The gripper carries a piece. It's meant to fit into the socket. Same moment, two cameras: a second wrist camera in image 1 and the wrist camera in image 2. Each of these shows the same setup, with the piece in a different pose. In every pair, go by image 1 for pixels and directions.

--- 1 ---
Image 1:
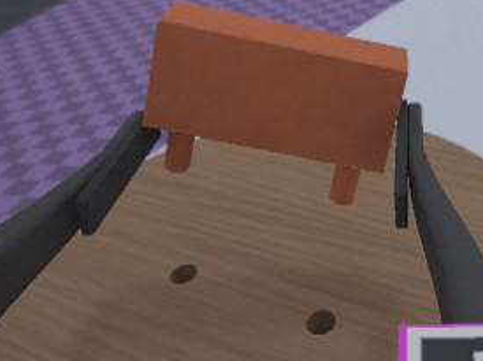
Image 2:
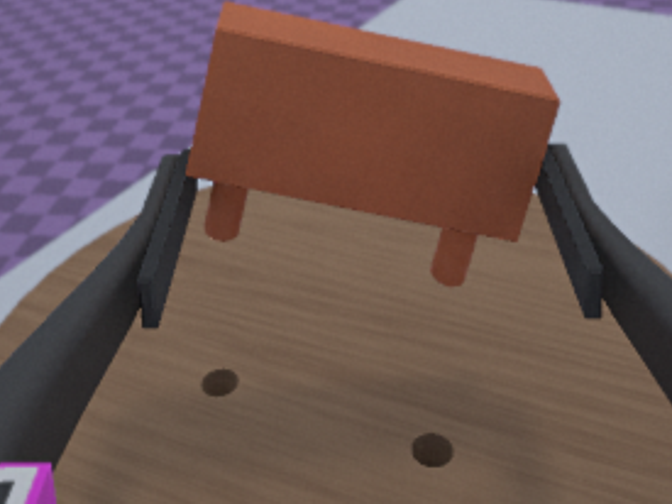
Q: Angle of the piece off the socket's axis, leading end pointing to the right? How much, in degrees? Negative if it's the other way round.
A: -15

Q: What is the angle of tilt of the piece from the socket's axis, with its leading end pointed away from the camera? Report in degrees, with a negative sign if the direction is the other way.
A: 5

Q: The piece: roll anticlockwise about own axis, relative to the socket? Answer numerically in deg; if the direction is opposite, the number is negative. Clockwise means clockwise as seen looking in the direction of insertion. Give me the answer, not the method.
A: 25

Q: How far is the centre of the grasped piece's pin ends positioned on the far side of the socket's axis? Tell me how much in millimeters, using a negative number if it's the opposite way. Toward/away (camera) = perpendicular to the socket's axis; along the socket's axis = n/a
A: 5.7

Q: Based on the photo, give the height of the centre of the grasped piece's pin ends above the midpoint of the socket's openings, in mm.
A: 24.3 mm

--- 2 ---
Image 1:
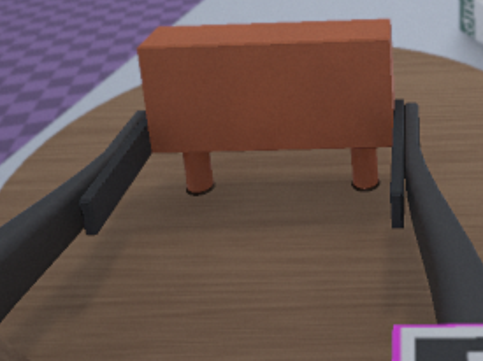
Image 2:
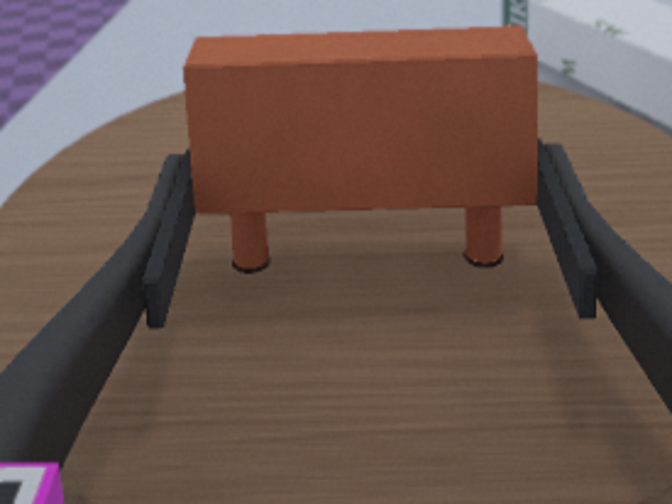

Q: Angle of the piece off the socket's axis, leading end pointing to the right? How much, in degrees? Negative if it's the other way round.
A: 0

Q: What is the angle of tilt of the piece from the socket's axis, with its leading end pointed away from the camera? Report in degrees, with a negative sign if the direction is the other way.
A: 0

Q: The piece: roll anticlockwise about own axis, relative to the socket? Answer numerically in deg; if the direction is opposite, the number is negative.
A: 0

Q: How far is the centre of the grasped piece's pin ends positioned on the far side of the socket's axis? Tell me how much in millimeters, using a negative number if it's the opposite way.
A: 0.0

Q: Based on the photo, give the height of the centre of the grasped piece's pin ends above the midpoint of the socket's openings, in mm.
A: 0.2 mm

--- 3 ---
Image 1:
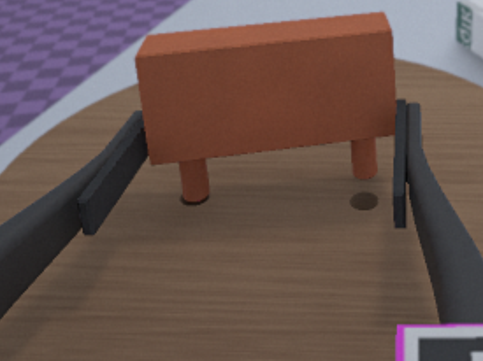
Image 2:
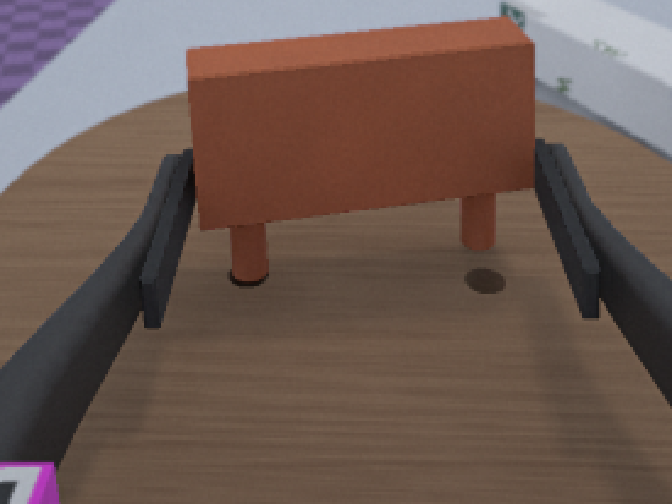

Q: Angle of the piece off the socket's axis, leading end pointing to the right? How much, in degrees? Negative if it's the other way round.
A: 3

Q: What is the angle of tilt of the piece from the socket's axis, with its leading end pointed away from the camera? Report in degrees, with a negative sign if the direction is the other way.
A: -1

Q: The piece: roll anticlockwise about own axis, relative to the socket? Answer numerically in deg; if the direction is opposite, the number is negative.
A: 10

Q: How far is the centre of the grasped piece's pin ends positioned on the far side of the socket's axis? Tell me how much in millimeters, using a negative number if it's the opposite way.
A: 3.3

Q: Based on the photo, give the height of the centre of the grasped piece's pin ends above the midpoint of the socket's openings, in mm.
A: 1.3 mm
